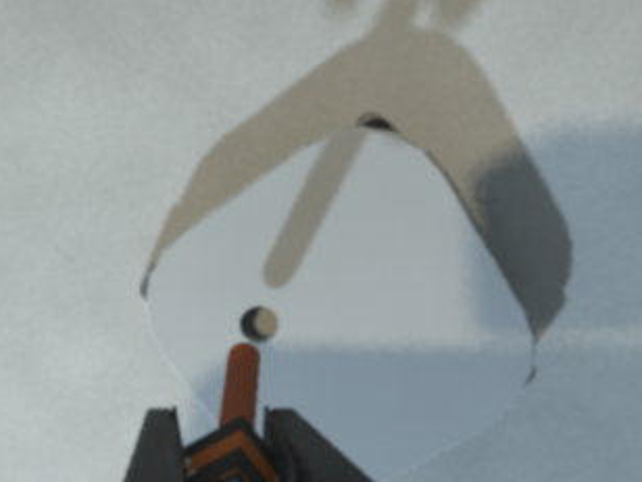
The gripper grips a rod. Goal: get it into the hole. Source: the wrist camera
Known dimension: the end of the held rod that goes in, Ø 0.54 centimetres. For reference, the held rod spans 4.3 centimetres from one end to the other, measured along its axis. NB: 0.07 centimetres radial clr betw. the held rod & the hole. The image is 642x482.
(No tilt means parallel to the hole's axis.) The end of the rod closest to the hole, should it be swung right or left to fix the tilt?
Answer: It should be swung left.
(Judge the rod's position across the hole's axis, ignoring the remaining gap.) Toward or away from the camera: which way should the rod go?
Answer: Toward the camera
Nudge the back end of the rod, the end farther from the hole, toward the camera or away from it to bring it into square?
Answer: Toward the camera
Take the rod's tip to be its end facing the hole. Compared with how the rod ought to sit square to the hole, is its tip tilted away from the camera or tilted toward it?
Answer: Toward it
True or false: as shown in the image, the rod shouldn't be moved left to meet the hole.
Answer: True
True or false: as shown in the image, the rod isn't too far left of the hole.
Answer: False
